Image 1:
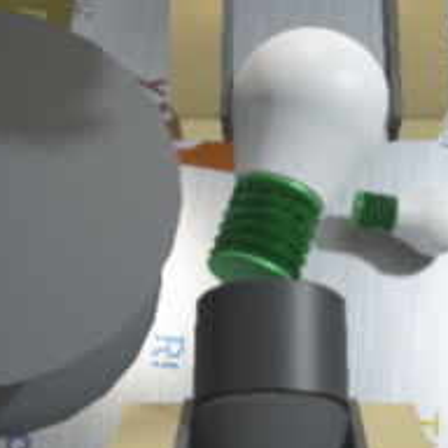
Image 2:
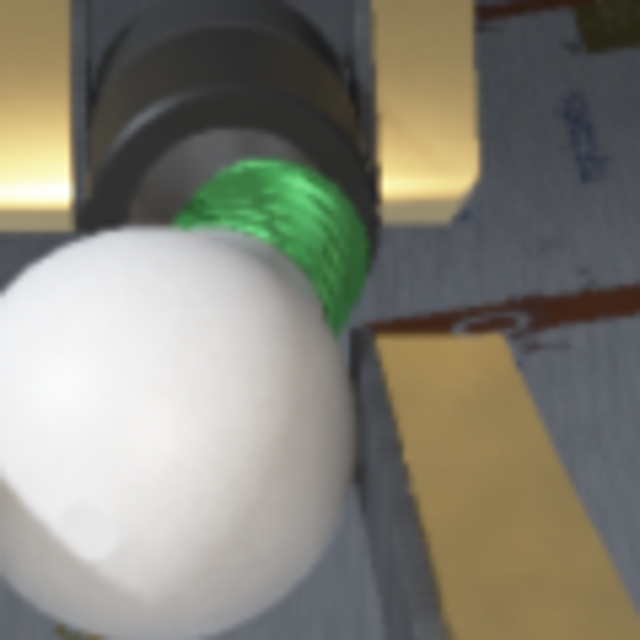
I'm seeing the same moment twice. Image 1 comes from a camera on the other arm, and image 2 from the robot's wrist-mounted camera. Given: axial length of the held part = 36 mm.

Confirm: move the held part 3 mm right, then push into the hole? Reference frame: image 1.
No. Tilt the held part's tail end 18° left, pivoting on its leading end. Then make that move, and slide it straight in.
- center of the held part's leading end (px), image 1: (249, 279)
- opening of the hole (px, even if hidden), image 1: (270, 302)
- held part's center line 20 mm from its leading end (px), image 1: (298, 143)
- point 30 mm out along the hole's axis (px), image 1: (270, 86)
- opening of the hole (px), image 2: (232, 227)
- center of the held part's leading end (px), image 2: (277, 246)
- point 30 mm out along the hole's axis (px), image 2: (257, 444)
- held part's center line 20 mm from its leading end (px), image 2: (182, 388)
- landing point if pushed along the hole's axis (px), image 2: (274, 228)
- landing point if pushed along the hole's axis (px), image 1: (249, 302)
